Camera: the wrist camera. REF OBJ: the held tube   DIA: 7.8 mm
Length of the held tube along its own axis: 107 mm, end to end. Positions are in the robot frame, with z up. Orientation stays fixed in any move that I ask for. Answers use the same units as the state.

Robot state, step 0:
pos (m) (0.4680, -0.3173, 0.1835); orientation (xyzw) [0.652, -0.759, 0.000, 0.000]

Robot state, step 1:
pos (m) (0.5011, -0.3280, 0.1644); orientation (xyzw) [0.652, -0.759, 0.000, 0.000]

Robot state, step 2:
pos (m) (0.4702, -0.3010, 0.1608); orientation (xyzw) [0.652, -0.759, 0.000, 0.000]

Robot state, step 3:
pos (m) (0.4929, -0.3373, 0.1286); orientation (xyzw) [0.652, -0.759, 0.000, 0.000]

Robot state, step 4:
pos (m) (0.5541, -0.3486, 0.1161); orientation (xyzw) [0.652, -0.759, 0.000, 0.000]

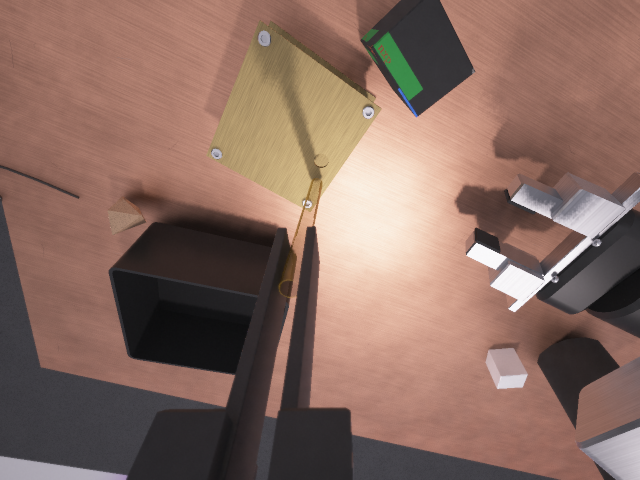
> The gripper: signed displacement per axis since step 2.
(0.0839, -0.0476, -0.0447)
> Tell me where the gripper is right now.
(0.5541, -0.3486, 0.1161)
